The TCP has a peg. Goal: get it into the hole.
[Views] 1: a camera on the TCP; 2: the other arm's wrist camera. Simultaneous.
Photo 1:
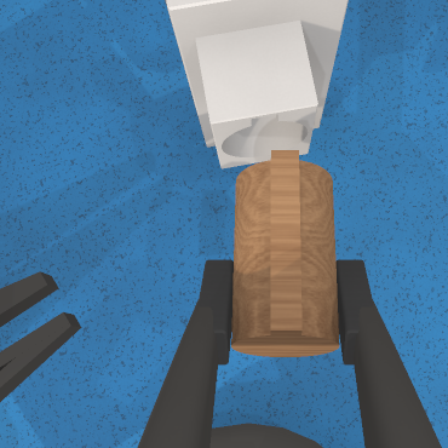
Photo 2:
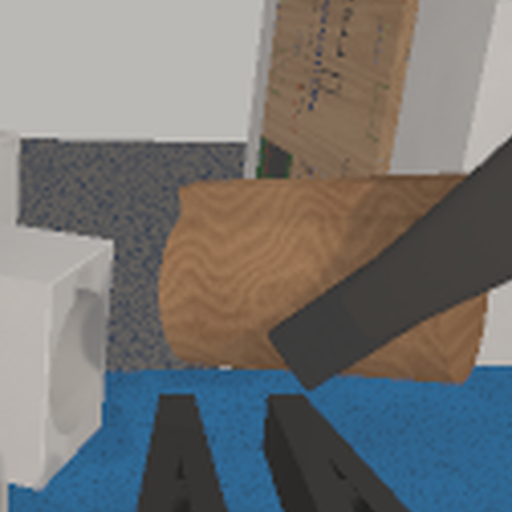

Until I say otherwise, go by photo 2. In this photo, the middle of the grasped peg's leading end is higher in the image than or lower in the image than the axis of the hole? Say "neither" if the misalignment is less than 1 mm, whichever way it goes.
higher
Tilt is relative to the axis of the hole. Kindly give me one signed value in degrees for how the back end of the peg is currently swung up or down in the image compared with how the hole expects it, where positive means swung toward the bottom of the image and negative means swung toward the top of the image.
-6°
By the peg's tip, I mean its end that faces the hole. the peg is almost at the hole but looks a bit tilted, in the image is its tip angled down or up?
its tip is angled down.
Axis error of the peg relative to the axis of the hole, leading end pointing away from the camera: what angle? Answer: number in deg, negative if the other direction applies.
14
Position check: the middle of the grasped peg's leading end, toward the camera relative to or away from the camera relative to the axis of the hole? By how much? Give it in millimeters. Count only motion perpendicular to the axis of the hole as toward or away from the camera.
toward, 5 mm
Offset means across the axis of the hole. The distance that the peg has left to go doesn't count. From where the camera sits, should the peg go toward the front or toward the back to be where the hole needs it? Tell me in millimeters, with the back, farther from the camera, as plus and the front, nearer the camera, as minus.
+5 mm
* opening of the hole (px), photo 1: [264, 140]
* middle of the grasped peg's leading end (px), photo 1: [284, 184]
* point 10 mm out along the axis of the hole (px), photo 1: [270, 169]
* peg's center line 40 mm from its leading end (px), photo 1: [285, 321]
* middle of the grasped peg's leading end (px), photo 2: [196, 286]
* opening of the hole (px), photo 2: [79, 362]
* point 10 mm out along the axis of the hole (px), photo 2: [128, 373]
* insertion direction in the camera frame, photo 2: [-0.92, -0.21, 0.33]
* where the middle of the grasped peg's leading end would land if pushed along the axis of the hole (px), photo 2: [88, 268]
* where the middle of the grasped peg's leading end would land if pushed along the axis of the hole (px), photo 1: [270, 116]
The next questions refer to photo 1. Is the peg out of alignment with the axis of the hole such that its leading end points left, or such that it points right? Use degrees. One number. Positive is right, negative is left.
10
